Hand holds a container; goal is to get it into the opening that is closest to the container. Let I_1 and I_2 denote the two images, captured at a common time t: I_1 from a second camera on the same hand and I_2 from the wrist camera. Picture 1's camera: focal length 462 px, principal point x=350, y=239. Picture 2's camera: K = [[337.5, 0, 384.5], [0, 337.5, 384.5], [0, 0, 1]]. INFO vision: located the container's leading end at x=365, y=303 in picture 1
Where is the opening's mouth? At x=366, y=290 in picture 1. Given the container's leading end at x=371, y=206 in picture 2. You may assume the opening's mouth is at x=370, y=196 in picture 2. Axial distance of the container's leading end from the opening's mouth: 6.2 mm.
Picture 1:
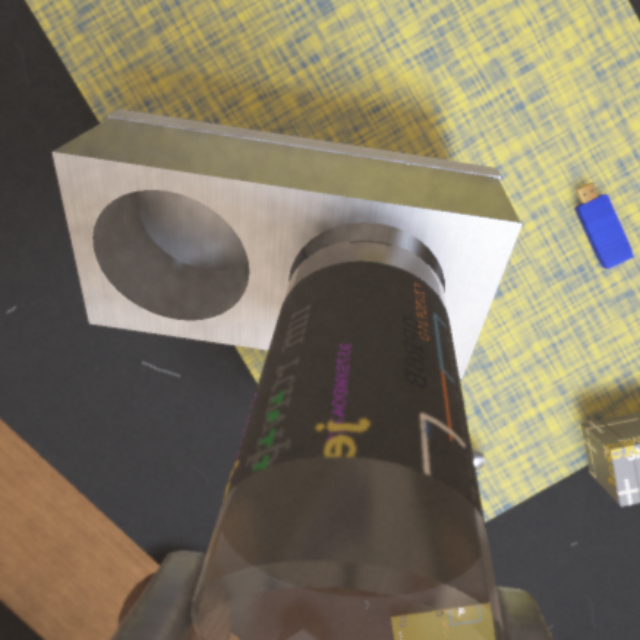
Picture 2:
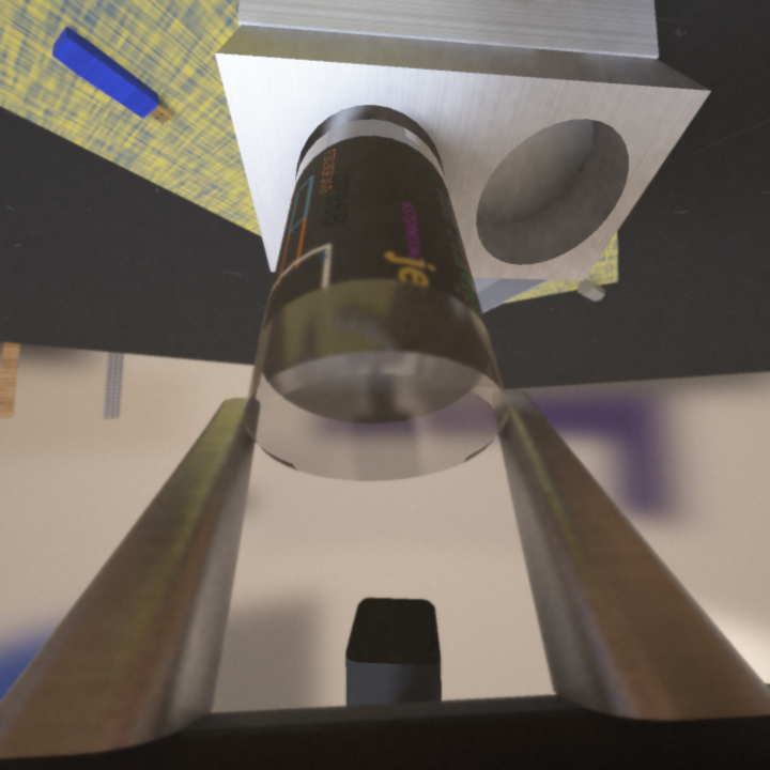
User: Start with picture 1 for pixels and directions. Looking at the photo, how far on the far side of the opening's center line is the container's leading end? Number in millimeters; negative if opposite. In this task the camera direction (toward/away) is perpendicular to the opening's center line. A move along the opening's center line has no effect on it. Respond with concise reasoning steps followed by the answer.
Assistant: Picture 1: leading end at x=365, y=303, opening at x=366, y=290
Picture 2: leading end at x=371, y=206, opening at x=370, y=196
Let g be the gap along the axis, d the offset away from picture 1's camera, and s the offset to the right in picture 1
s ≈ 0.0 mm
In picture 1 it looks 3.8 mm out along the axis: 0.61 g + 0.79 d = 3.8
In picture 2 it looks 2.7 mm out along the axis: 0.45 g - 0.89 d + 0.04 s = 2.7
Solving: g = 6.1 mm, d = 0.1 mm
Answer: 0.1
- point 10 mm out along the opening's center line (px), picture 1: x=364, y=312
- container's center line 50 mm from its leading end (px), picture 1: x=355, y=465
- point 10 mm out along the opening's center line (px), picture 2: x=371, y=213
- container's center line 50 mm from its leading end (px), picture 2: x=374, y=324
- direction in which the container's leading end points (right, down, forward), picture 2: [-0.04, -0.83, 0.56]
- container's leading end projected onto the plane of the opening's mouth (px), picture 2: x=370, y=196
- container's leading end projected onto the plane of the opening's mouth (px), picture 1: x=366, y=290
